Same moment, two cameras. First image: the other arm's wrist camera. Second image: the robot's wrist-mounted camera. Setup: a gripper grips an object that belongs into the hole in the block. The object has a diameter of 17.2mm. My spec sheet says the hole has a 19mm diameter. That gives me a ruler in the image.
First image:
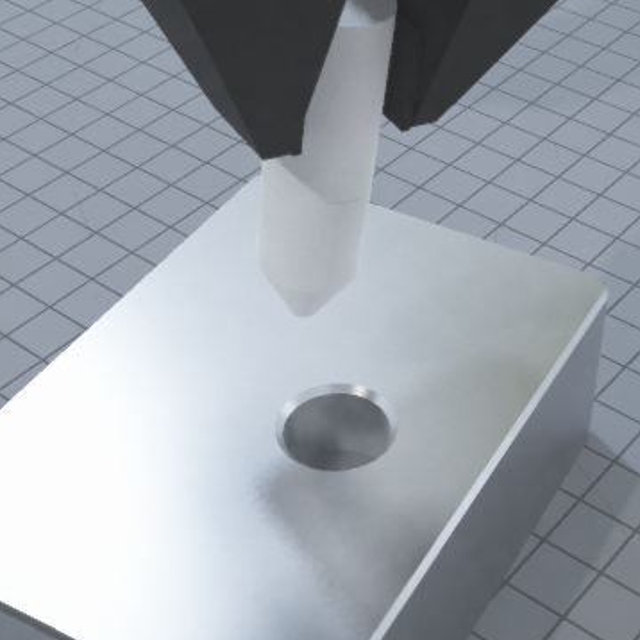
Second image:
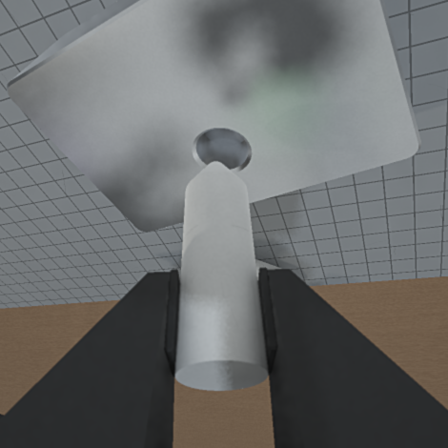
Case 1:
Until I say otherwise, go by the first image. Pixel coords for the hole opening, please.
(336, 425)
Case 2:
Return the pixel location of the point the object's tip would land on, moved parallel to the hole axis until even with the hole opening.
(309, 391)
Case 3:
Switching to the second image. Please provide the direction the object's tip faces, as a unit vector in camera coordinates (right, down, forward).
[-0.01, -0.68, 0.73]
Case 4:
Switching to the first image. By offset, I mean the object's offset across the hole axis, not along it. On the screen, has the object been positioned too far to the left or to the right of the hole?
It has been positioned too far to the left.
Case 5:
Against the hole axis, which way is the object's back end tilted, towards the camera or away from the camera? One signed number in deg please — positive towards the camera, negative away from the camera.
-1
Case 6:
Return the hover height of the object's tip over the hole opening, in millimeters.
19.8
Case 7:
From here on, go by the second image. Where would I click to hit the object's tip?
(215, 167)
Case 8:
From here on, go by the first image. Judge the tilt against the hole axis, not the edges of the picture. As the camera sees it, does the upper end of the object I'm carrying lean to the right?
Yes
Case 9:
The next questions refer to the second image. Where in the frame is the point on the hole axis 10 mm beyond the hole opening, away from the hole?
(218, 170)
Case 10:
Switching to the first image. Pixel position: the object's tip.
(303, 308)
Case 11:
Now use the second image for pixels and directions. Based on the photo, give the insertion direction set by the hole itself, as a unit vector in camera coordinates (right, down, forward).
[0.13, -0.64, 0.76]
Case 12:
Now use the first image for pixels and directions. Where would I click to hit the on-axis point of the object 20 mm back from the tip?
(313, 210)
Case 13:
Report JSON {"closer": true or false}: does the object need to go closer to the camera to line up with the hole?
{"closer": true}
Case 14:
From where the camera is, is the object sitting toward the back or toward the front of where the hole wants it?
back
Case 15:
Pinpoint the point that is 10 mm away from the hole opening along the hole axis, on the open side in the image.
(333, 384)
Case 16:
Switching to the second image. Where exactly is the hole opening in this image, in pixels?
(221, 152)
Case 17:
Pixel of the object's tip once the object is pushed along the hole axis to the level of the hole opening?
(222, 129)
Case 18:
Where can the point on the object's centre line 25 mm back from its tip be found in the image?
(217, 237)
